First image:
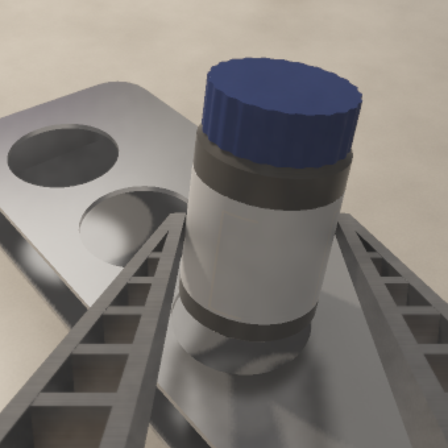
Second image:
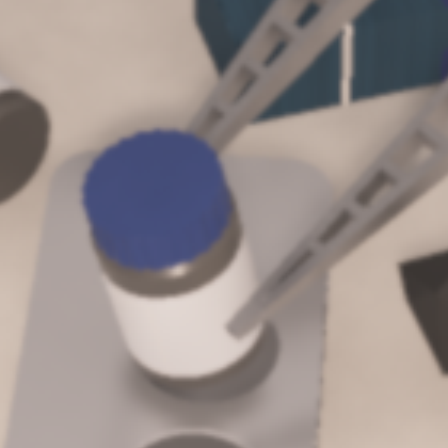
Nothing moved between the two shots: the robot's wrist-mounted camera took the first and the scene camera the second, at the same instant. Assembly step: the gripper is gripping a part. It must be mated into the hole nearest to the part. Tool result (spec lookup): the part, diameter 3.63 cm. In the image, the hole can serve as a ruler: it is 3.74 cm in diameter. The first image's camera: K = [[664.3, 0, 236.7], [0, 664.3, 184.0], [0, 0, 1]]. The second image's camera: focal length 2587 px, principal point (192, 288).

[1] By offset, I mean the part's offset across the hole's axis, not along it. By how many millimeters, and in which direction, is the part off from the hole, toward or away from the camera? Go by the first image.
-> 1.7 mm away from the camera

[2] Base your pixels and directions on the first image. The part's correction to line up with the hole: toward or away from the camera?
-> Toward

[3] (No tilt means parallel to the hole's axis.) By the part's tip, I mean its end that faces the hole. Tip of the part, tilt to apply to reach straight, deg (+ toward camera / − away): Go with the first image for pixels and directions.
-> -10.0°

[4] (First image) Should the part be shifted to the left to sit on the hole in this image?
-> Yes

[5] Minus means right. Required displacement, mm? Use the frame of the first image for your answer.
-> 1.0 mm

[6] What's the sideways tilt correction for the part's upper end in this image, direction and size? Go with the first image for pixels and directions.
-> Left, 3.5°
